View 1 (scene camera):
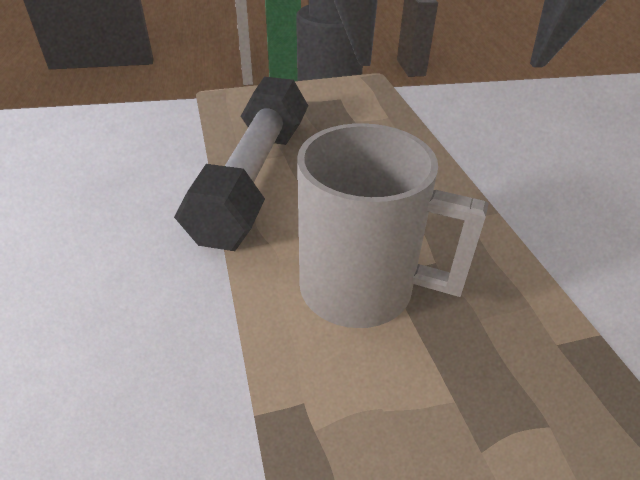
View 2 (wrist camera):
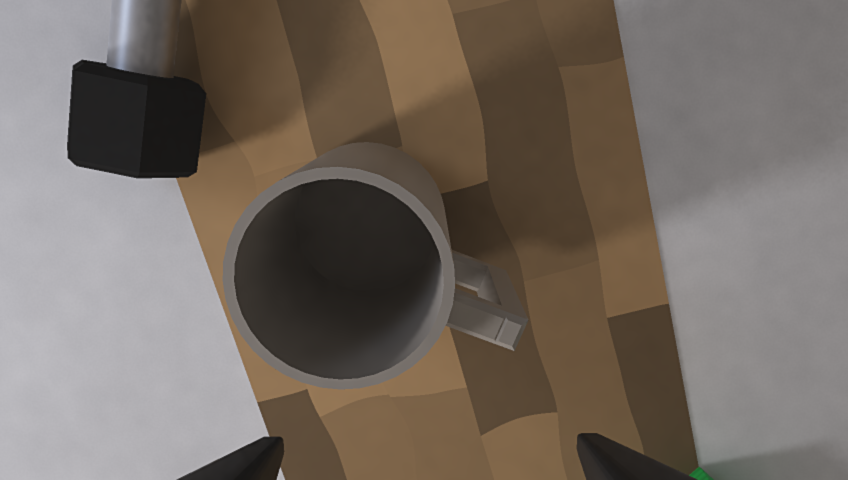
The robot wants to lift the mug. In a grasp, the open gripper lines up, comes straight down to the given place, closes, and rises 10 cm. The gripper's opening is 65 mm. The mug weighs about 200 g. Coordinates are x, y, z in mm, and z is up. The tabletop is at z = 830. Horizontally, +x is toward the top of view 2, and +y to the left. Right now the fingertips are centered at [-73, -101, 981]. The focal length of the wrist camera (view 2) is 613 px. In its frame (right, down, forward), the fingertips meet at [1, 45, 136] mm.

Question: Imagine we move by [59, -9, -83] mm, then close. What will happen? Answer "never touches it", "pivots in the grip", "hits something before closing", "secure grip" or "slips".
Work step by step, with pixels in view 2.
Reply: Open fingertips: [357, 147] and [553, 144]
Their height above the table: 68 mm
Way in: a finger hits the mug at [329, 168].
Answer: hits something before closing

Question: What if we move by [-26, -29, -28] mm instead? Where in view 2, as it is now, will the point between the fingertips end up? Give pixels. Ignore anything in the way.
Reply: [535, 471]
